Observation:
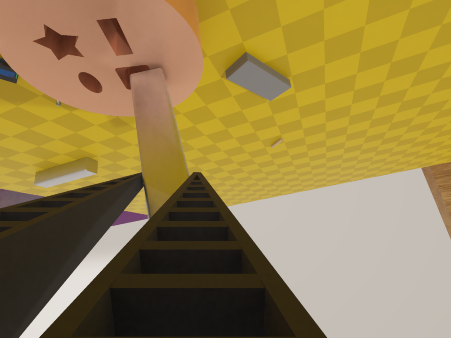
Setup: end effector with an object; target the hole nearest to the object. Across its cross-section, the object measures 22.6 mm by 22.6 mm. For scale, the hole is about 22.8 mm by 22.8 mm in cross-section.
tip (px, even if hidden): (150, 83)
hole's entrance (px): (136, 77)
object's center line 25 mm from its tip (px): (154, 108)
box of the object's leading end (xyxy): [129, 67, 168, 98]
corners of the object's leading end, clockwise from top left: (129, 74), (160, 67), (168, 92), (140, 98)
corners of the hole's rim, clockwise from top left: (113, 68), (147, 64), (157, 86), (127, 89)
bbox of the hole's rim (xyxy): [113, 64, 157, 89]
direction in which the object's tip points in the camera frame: [-0.28, -0.82, 0.51]
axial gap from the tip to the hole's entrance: 4.9 mm
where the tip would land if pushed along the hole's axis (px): (150, 78)
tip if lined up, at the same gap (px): (136, 83)
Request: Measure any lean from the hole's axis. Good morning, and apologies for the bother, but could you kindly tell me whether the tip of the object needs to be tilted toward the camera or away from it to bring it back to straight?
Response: Toward
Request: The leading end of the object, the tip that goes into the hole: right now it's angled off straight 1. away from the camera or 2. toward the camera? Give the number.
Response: 1
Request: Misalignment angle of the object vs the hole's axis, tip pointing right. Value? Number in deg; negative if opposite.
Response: -6
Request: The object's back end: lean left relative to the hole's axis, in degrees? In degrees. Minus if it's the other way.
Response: -6
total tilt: 15°
